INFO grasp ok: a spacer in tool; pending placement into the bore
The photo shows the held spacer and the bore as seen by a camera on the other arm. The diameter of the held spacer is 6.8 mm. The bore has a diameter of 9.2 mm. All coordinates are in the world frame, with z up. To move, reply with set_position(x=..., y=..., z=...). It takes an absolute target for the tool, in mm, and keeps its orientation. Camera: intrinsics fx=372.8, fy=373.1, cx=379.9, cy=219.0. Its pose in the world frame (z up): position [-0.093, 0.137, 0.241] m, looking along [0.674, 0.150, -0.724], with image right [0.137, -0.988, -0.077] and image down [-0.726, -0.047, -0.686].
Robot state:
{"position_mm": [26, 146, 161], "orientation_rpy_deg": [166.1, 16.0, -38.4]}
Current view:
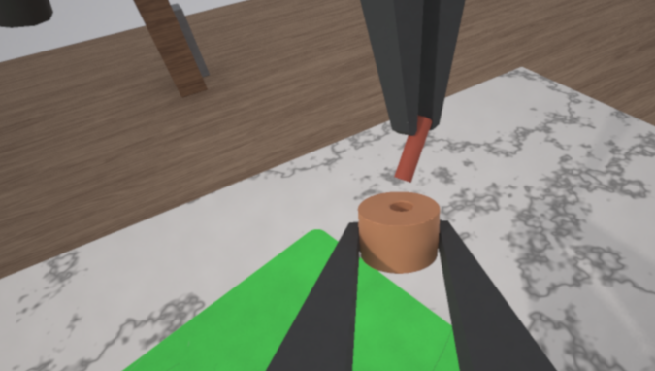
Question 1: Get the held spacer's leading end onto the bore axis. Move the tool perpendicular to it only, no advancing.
set_position(x=26, y=146, z=161)
